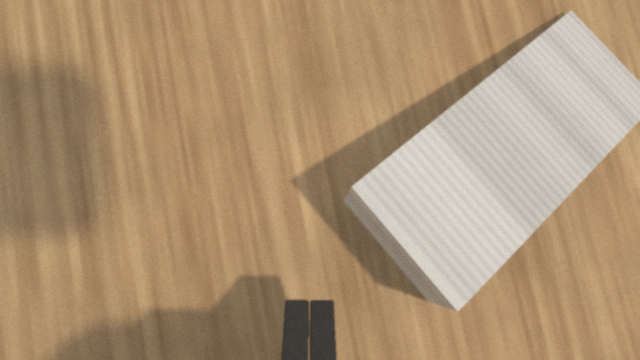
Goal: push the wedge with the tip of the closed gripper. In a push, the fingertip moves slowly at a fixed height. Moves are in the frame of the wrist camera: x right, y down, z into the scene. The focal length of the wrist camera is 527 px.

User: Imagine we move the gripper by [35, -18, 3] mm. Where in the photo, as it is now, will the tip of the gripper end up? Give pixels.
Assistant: [459, 243]

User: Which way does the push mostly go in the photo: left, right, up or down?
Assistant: right

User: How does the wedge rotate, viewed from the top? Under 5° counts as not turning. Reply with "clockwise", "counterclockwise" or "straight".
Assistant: counterclockwise

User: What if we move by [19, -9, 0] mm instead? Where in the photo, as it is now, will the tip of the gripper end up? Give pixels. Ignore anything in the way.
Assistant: [393, 281]

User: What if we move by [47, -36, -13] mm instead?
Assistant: [534, 162]

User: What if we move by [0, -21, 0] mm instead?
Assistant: [309, 230]
